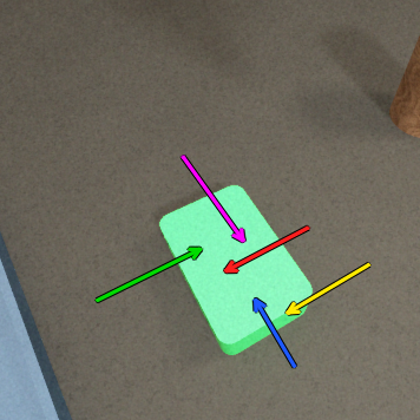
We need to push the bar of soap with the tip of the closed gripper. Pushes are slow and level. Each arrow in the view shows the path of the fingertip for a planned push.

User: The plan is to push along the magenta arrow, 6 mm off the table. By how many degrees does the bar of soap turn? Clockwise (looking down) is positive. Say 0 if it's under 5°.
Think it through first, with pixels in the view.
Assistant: The push goes from (183, 156) to (243, 240).
In the view, it goes mostly down.
The center of mass is at (233, 264).
The push's line passes right of the center of mass.
Pushing down, right of the center of mass, turns it clockwise.
Answer: 22
